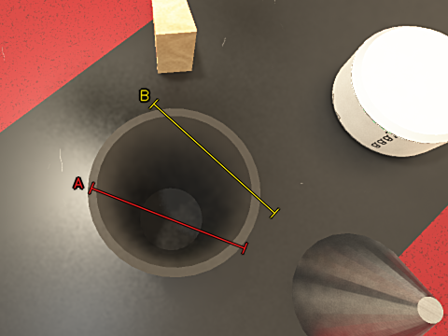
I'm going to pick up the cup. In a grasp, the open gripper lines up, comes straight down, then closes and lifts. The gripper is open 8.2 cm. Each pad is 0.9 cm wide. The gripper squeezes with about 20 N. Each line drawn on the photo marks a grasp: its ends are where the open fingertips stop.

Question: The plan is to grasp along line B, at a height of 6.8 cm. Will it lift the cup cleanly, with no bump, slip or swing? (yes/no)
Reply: no
